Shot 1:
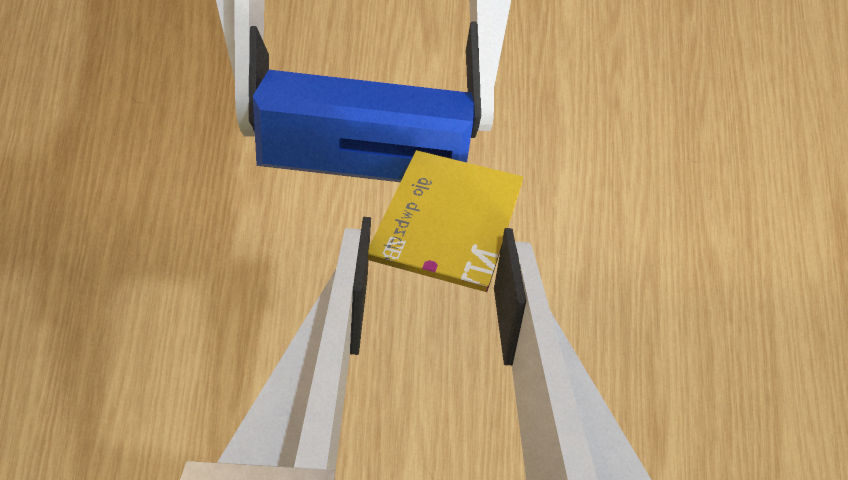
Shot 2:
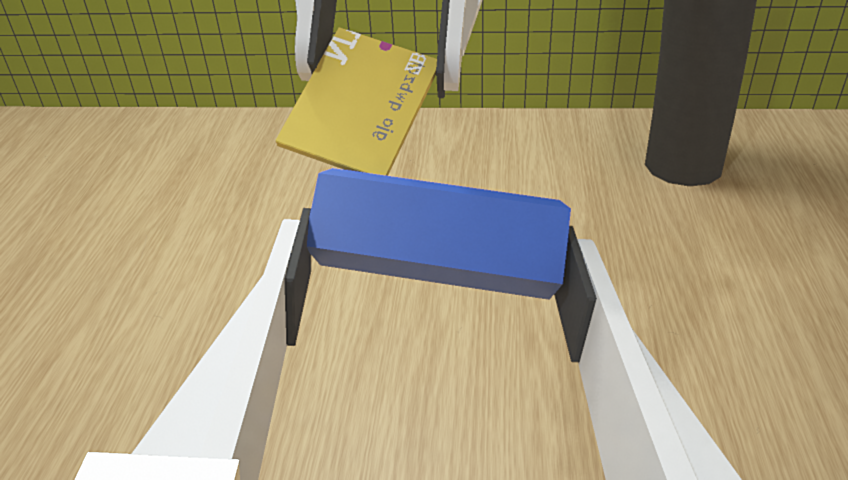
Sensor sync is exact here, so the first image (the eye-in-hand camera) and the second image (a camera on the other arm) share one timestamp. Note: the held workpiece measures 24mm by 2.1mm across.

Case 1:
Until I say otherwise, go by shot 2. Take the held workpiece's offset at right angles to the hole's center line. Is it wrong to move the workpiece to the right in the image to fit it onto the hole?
No
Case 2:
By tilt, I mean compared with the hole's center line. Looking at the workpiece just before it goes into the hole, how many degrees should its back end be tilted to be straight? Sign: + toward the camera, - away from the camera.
+9°
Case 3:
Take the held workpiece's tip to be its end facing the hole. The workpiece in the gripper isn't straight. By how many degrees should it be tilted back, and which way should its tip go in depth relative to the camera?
9°, tip away from the camera
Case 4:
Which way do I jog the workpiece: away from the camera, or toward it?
toward
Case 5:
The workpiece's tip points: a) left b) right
a
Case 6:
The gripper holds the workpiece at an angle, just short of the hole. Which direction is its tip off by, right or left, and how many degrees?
Left, 14 degrees
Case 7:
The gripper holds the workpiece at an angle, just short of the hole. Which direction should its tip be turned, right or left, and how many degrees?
Right, 14 degrees
